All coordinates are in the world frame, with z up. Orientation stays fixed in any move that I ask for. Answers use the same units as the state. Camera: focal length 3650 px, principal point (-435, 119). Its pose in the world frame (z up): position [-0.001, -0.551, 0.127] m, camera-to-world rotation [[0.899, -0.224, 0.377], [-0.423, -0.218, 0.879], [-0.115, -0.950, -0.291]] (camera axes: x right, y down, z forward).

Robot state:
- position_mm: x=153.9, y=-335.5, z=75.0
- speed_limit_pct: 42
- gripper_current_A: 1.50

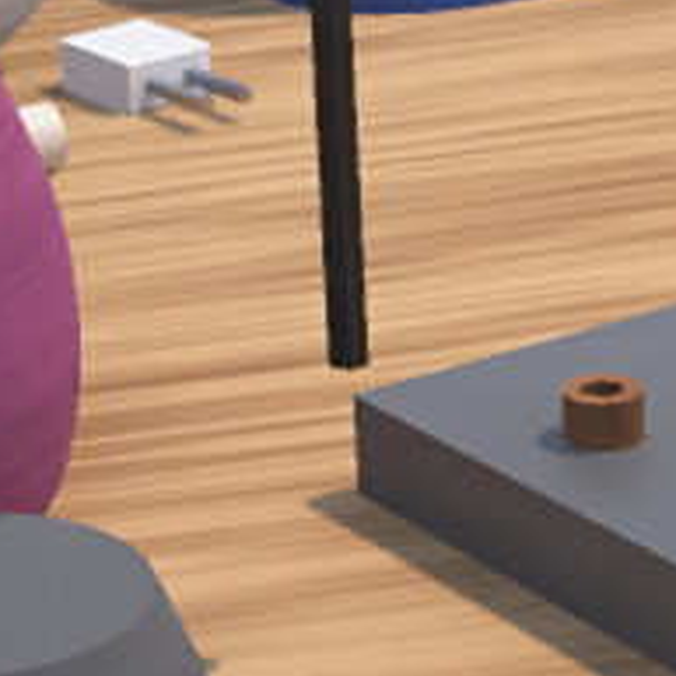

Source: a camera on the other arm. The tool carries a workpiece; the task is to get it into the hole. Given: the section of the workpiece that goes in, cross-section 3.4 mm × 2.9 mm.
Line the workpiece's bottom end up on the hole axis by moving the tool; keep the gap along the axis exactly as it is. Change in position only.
x=25.7, y=2.3, z=0.0
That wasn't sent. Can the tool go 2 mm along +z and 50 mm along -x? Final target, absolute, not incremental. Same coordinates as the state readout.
x=103.9, y=-335.5, z=77.0
